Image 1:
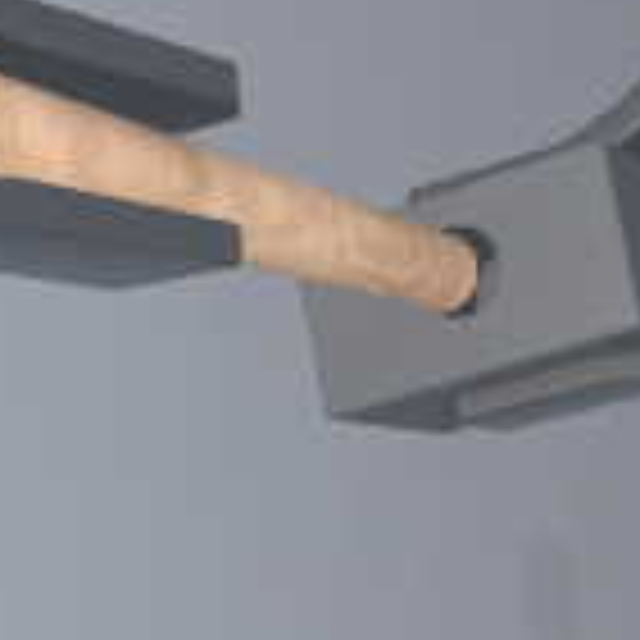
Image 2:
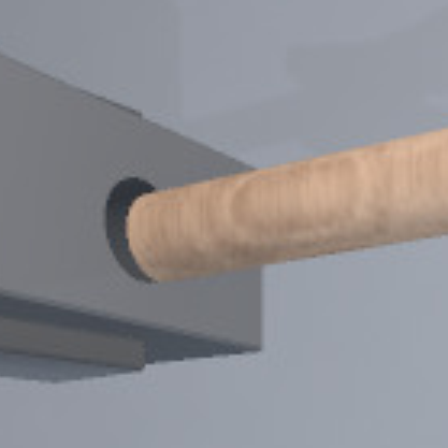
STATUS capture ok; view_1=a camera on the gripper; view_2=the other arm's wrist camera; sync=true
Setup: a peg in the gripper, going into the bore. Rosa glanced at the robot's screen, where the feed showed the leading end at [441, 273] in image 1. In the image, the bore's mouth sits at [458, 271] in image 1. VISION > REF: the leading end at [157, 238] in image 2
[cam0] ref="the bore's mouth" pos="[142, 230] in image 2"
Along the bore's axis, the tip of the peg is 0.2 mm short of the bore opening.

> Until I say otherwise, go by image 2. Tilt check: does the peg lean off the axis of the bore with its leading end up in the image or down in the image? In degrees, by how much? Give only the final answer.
0°

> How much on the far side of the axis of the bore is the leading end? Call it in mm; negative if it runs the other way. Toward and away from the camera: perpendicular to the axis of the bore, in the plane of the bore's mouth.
1.5

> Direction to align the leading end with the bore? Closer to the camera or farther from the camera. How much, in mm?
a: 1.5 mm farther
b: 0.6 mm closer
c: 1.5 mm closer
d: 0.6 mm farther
c

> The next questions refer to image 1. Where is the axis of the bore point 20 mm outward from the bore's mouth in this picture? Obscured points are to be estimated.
[352, 235]

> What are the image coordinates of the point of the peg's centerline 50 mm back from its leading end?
[97, 169]

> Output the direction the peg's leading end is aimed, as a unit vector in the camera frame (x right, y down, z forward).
[0.35, 0.00, 0.94]

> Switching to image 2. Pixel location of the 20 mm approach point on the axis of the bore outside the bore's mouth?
[335, 194]

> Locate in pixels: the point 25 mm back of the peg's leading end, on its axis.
[405, 190]

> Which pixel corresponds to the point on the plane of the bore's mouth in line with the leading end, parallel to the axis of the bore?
[156, 238]

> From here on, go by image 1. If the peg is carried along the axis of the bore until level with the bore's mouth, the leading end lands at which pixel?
[442, 273]

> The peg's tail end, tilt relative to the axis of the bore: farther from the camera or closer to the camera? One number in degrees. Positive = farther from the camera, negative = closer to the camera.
0

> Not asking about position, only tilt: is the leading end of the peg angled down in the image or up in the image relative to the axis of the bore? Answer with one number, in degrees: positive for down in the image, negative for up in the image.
-1
